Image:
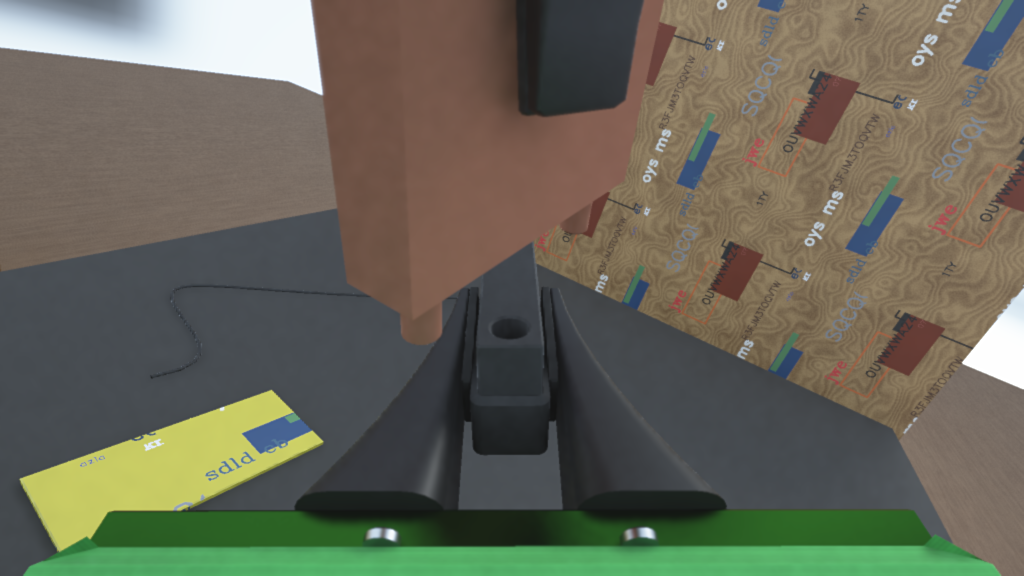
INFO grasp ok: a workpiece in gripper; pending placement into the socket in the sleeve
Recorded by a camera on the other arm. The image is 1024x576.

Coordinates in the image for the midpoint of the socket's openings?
(509, 270)
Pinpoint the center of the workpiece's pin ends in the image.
(510, 272)
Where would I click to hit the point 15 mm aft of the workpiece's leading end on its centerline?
(517, 195)
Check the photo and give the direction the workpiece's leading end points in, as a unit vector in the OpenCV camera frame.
[-0.08, 0.81, 0.58]
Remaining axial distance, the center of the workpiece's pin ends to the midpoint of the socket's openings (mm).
9.5 mm
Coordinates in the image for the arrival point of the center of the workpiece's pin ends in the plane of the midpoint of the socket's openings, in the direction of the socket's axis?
(510, 318)
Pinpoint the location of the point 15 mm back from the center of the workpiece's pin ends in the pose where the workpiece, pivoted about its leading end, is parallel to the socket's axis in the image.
(509, 191)
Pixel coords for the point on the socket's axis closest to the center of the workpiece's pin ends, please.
(509, 230)
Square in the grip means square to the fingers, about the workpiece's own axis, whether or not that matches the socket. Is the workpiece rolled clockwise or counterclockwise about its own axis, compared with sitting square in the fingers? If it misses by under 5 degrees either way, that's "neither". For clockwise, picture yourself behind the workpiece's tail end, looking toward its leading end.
Counterclockwise
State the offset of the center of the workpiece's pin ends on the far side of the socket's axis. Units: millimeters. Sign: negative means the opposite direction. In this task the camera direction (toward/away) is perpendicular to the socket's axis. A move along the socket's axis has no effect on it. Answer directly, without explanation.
-19.4
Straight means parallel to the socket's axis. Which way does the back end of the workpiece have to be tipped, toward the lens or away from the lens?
Away from the lens
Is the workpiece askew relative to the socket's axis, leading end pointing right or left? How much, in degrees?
Left, 5 degrees
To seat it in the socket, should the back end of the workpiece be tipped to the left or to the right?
left
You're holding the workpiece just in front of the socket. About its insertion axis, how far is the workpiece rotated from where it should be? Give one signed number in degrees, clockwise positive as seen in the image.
+36°
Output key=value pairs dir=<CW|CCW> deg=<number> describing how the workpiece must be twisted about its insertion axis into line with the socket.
dir=CCW deg=36
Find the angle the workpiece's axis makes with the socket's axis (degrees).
7 degrees
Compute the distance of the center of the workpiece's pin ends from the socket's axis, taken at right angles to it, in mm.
19.4 mm
